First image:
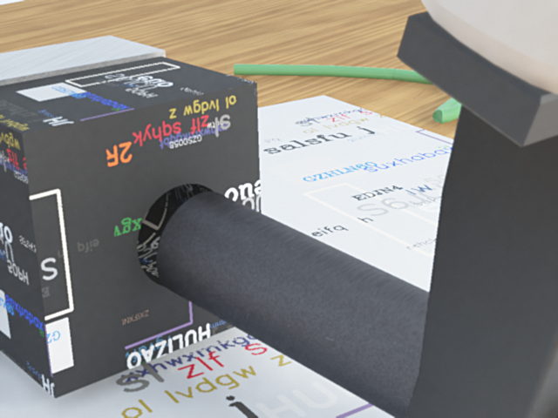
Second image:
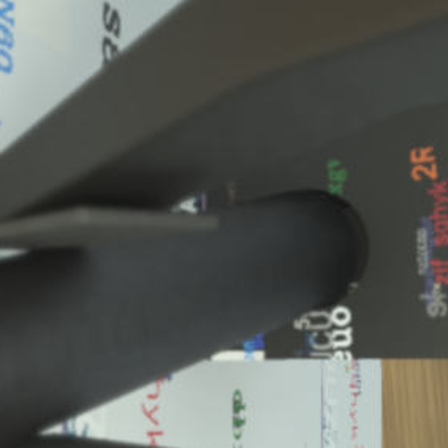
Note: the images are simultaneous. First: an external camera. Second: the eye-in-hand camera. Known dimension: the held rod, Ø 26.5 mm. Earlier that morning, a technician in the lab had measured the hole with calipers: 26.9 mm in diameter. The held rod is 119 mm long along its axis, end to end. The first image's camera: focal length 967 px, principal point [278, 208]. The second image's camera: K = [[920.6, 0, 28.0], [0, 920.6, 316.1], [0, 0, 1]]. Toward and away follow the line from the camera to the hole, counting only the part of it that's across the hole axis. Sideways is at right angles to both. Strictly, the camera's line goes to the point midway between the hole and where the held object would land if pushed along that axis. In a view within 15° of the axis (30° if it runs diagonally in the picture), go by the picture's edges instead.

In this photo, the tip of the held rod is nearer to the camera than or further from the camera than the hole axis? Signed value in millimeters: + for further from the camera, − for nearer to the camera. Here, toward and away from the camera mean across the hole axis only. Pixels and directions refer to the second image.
0
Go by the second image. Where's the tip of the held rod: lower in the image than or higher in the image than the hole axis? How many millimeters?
0 mm
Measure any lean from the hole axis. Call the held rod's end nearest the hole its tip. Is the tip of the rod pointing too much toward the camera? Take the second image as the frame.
Yes
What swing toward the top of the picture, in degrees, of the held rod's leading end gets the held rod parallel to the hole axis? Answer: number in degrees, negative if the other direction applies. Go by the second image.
-12
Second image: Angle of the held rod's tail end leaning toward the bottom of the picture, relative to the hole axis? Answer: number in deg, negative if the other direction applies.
12
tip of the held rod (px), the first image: [190, 239]
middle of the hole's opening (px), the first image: [184, 236]
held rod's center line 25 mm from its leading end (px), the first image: [267, 279]
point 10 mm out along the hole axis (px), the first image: [207, 248]
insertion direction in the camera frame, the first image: [-0.63, -0.27, 0.73]
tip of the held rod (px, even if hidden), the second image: [303, 249]
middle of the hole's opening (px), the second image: [307, 250]
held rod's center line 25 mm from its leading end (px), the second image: [245, 268]
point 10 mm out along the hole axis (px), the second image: [291, 248]
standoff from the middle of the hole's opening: 3 mm
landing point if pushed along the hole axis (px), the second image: [307, 250]
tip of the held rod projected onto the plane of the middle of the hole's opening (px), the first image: [184, 236]
